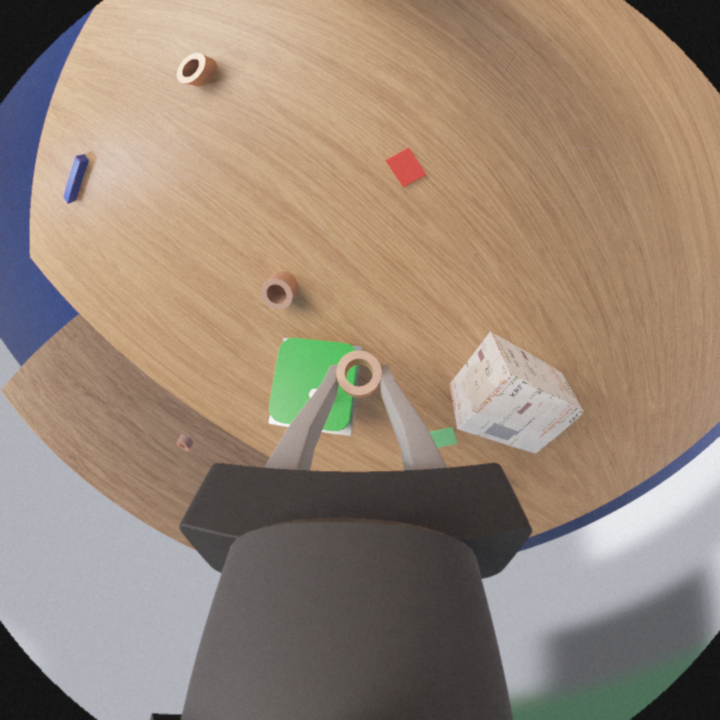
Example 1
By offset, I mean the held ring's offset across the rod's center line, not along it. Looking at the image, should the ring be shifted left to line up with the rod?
Yes
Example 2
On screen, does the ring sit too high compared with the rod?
Yes
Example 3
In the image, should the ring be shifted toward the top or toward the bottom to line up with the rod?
Toward the bottom
